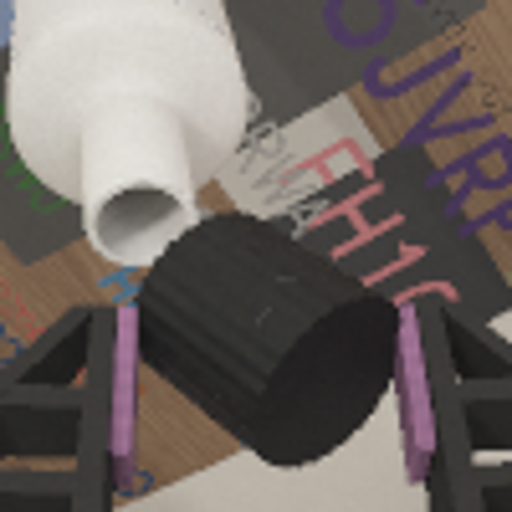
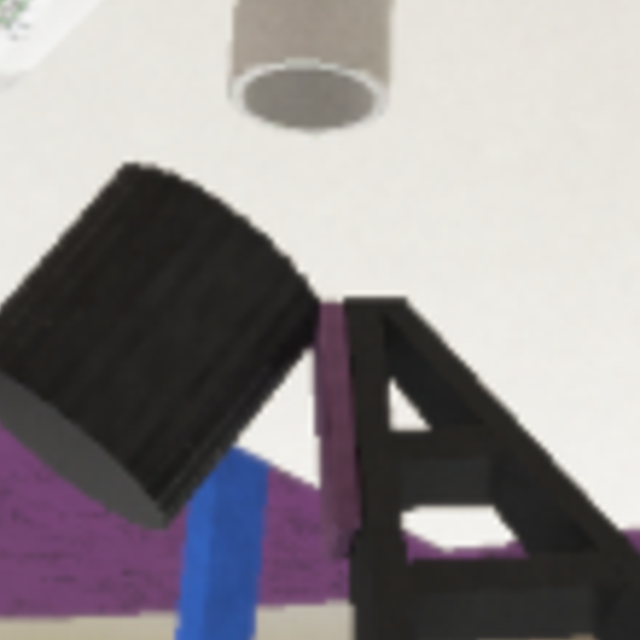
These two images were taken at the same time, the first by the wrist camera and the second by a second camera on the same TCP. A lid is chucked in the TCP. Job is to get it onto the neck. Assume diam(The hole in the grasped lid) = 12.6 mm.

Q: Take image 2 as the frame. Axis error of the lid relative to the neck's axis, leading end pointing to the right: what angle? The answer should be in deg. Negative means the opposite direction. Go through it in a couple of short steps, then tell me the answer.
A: Leading end at [219, 251]
10 mm back along its center line: [127, 363]
If it were straight, that would be at [206, 391]
The difference has a component of 81.0 px to the left
At about 15.3 px/mm, that's 81.0 / 15.3 = 5.3 mm
Its rear end leans asin(5.3 / 10) = 32° that way, so its leading end points to the right
Answer: 32
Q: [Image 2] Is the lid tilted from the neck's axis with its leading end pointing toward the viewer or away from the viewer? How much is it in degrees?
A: toward, 1°
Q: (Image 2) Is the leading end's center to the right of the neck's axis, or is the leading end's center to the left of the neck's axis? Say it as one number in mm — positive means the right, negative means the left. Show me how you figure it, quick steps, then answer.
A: Leading end at [219, 251], neck at [308, 99]
Gap along the axis ≈ 12.1 mm
Pushed straight on, it lands at [233, 93]
Its miss has a component of 74.8 px to the left
Scale that way ≈ 14.22 px/mm
Offset = 74.8 / 14.22 = 5.3 mm
Answer: -5.3
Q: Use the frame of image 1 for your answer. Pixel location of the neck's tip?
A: [141, 224]
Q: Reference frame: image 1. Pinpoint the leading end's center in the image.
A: [206, 293]
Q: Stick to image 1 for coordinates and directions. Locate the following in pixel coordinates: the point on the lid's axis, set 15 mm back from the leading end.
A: [314, 372]
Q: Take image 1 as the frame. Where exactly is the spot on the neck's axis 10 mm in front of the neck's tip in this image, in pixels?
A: [148, 284]
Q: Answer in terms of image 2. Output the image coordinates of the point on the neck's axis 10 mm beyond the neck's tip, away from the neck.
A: [299, 229]
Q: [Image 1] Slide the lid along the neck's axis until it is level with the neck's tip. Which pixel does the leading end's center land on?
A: [192, 220]
